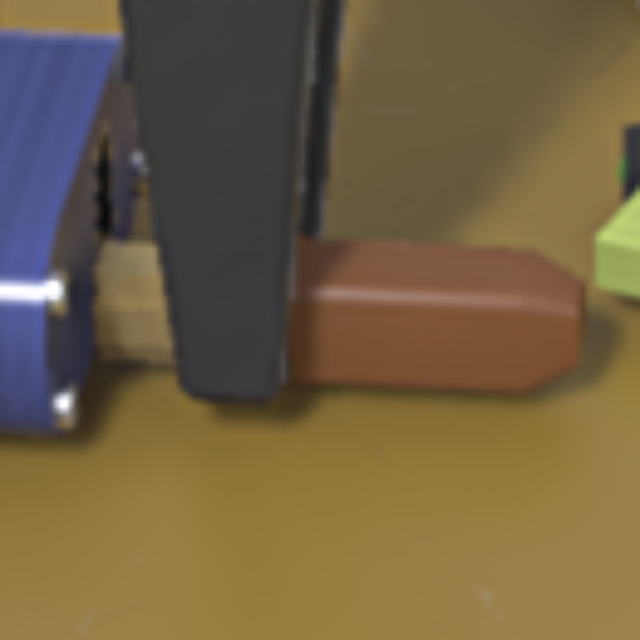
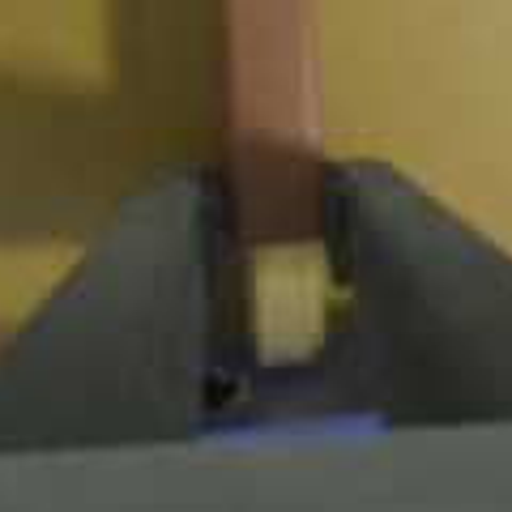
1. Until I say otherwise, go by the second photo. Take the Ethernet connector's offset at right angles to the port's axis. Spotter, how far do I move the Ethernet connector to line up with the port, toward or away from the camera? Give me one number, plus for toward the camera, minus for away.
+9 mm
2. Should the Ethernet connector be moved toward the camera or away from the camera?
toward the camera
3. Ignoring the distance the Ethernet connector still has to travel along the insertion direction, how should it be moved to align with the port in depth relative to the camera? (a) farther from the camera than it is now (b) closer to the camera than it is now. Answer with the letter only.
b
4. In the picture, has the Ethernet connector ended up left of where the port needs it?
No
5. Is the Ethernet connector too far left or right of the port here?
right
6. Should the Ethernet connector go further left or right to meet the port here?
left
